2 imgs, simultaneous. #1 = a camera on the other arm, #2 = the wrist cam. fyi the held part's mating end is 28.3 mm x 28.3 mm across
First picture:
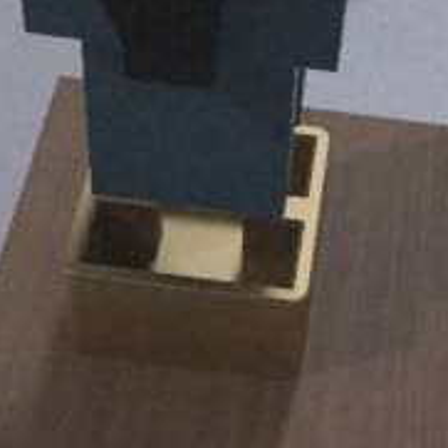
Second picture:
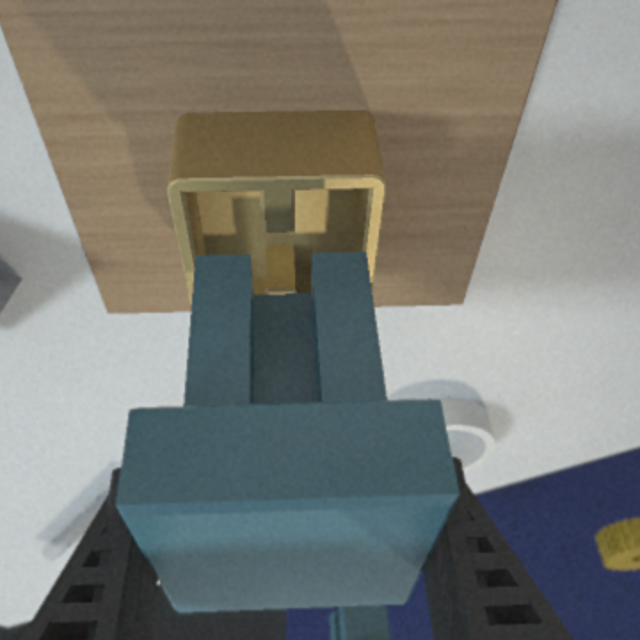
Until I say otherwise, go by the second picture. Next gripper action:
It's lined up and straight, so guide it straight in.
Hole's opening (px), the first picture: (202, 196)
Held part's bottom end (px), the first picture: (202, 138)
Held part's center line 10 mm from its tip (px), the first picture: (203, 89)
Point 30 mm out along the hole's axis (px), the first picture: (204, 52)
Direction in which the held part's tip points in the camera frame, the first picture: [-0.08, 0.64, 0.76]
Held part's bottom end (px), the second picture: (283, 313)
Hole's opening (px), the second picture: (279, 263)
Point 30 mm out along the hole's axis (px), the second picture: (283, 386)
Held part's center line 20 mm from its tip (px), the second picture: (285, 402)
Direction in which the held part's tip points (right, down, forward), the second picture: [-0.04, -0.84, 0.55]
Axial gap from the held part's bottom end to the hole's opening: 13.2 mm
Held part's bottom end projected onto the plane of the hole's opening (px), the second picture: (281, 263)
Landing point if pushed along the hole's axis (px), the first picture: (201, 197)
